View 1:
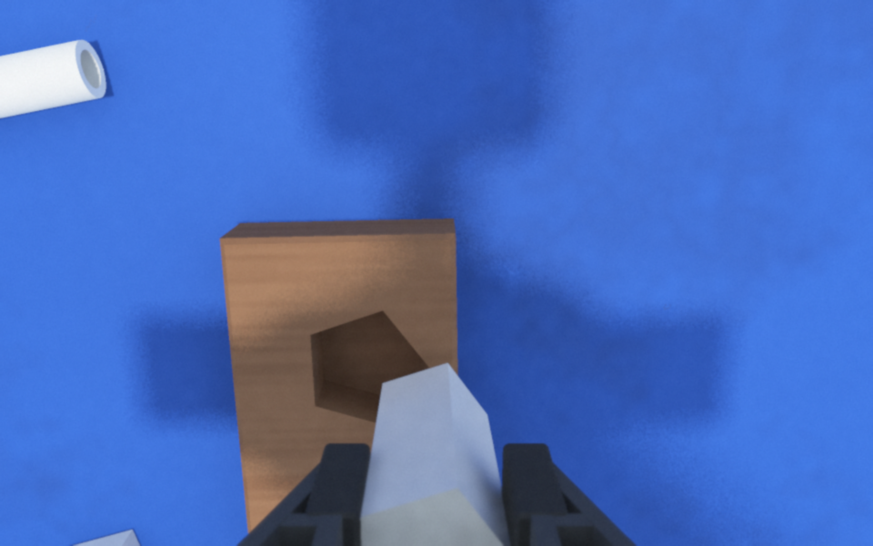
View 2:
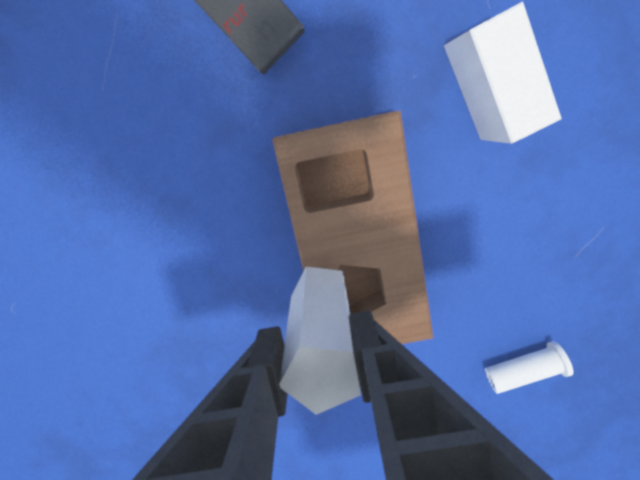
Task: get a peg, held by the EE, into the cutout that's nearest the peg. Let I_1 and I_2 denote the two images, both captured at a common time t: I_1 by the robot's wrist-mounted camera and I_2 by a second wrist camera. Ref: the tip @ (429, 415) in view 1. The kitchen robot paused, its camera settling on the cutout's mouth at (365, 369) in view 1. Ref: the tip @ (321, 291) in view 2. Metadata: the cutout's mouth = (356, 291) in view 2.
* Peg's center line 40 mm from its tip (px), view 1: (430, 534)
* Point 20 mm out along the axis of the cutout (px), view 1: (354, 415)
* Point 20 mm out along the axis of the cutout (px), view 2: (362, 317)
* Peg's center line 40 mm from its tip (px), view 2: (321, 362)
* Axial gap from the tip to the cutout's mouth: 7.2 mm
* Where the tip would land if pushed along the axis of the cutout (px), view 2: (320, 282)
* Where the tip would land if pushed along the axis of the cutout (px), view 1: (430, 398)
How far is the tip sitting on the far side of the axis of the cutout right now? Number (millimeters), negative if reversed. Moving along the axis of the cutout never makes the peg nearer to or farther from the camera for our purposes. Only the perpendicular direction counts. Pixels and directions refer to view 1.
4.4
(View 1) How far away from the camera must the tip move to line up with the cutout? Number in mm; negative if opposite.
-4.4
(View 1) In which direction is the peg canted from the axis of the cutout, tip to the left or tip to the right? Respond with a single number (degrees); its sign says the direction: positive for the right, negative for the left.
0
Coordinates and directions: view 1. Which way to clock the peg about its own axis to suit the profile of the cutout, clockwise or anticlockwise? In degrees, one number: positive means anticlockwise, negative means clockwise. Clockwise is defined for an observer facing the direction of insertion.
1
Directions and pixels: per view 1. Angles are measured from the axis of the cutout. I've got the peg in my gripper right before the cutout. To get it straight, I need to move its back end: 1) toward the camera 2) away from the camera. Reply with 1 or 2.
2
